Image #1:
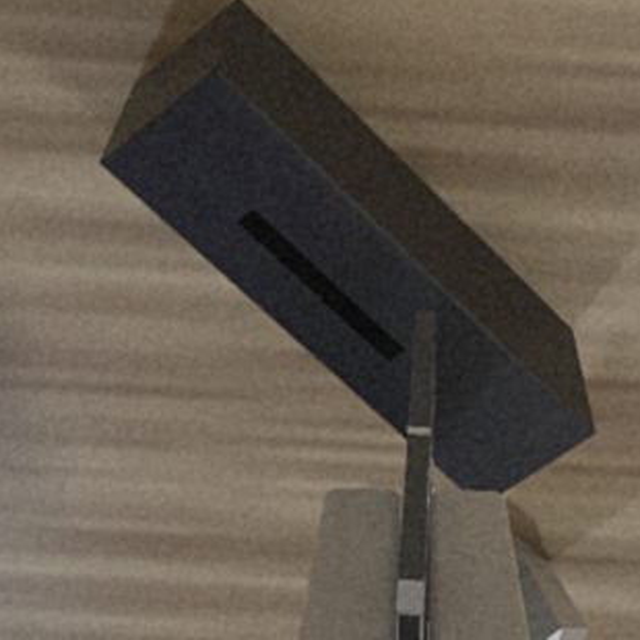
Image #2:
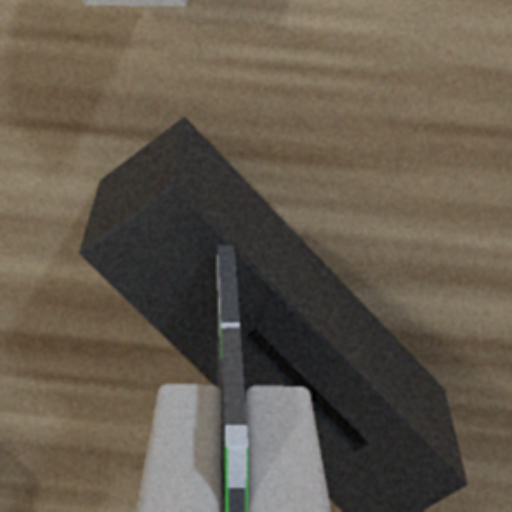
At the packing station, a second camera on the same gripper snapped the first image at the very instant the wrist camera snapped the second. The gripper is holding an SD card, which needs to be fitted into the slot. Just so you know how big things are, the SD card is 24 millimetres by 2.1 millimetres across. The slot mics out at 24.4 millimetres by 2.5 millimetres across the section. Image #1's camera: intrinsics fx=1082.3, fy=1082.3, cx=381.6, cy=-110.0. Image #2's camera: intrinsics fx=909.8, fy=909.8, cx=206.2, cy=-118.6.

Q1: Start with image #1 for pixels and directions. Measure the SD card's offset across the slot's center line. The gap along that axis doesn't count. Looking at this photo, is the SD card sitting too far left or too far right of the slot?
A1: It's sitting too far right.
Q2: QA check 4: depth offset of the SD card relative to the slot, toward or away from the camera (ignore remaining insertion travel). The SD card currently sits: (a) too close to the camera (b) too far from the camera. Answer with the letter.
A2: b
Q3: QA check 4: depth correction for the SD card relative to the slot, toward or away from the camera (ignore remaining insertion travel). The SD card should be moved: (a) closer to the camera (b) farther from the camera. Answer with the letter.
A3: a
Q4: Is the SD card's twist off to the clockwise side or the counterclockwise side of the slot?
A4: clockwise
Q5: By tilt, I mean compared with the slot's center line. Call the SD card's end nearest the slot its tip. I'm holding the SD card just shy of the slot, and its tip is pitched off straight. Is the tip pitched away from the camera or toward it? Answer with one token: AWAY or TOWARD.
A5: TOWARD
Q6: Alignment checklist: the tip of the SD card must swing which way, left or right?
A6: left
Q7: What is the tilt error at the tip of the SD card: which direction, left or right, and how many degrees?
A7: Right, 4°
